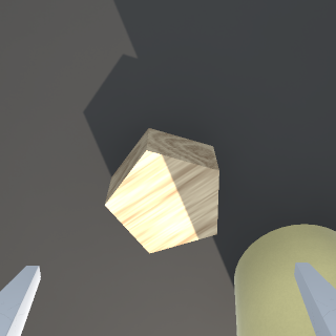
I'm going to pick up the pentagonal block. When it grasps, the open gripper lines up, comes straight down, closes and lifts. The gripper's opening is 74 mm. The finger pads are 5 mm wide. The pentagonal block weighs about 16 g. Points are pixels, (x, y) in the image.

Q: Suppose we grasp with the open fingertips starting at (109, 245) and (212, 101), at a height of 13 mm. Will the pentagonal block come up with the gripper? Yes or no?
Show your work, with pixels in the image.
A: Way in: clear.
The fingers overlap it by 8 mm from their tips.
Width at the pads: 36 mm
Once gripped, the pads press on it about 20° from head-on.
Weight: about 16 g
Center of mass: (167, 189), 7 mm horizontally from the middle of where it's gripped
The pads can hold that.
Answer: Yes
